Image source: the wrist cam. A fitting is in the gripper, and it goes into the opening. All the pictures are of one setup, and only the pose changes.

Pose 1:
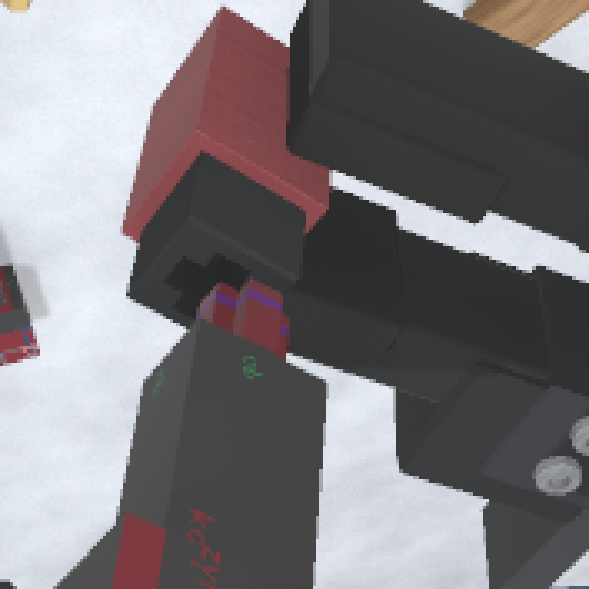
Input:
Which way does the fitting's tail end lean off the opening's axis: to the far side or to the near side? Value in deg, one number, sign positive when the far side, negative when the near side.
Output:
2
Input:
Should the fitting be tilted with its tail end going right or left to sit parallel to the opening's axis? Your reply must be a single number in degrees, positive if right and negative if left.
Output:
0
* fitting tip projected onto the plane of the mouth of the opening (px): x=245, y=307
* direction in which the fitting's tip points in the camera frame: [0.06, -0.76, 0.65]

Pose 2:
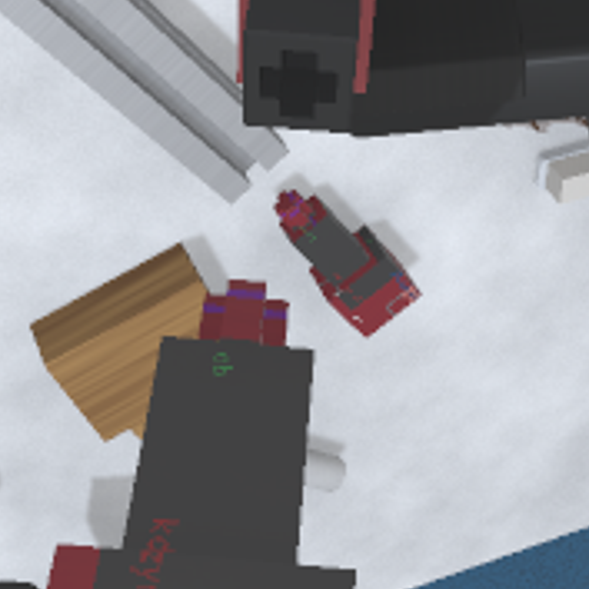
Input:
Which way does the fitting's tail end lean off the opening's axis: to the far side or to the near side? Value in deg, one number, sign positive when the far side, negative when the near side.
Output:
0
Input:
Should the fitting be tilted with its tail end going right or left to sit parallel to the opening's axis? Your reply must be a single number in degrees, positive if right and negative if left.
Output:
0
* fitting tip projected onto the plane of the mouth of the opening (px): x=272, y=118
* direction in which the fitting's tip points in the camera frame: [0.06, -0.76, 0.65]

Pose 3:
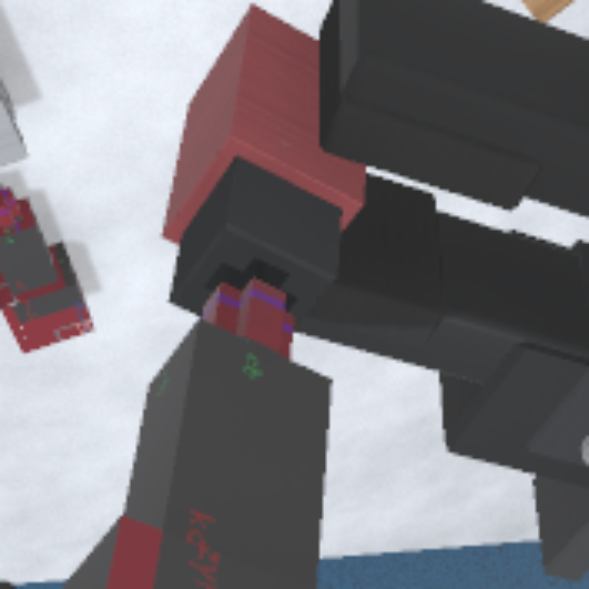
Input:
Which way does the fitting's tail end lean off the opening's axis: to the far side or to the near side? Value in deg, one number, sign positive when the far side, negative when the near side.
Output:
0
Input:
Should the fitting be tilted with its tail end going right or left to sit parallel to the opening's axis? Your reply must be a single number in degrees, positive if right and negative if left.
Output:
0
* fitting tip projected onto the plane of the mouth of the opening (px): x=251, y=292
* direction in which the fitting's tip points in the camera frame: [0.07, -0.76, 0.65]

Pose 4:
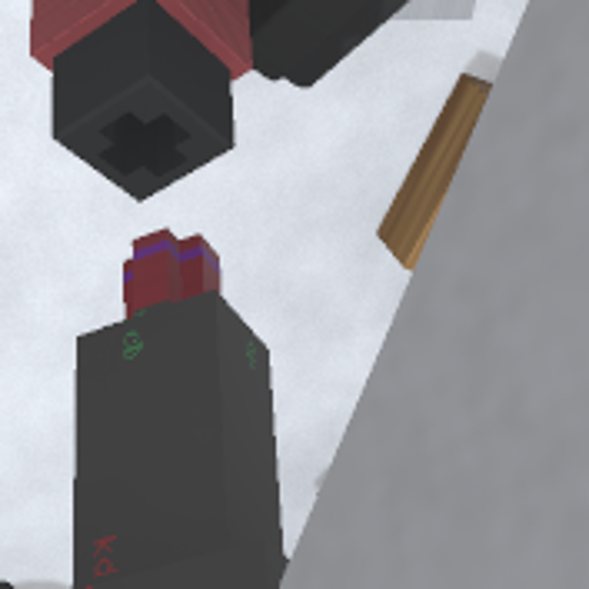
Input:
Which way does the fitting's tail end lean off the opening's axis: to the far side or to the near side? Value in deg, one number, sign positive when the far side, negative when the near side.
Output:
0
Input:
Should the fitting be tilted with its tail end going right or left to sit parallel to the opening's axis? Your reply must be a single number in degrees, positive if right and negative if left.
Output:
0
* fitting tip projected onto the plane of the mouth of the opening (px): x=168, y=164
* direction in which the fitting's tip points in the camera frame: [-0.07, -0.86, 0.50]

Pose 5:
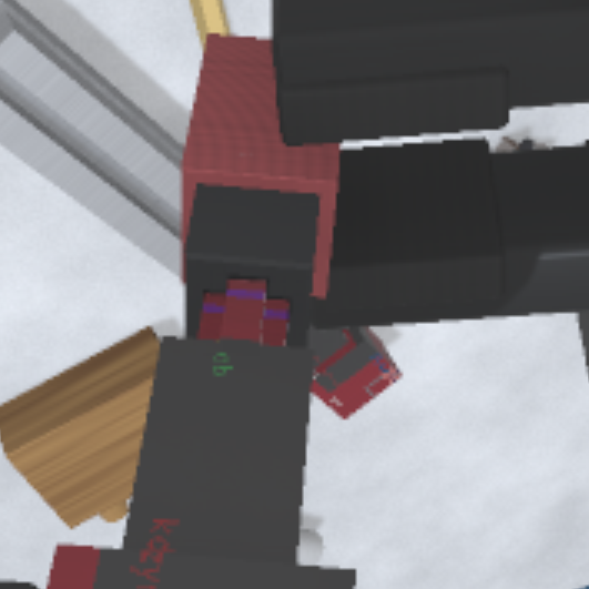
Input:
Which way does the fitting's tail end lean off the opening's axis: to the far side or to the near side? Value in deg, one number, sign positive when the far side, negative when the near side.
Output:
0
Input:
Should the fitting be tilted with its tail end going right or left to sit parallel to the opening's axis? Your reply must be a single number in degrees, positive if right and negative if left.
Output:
0
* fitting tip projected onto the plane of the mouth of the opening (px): x=246, y=308
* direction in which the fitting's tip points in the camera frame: [0.06, -0.76, 0.65]
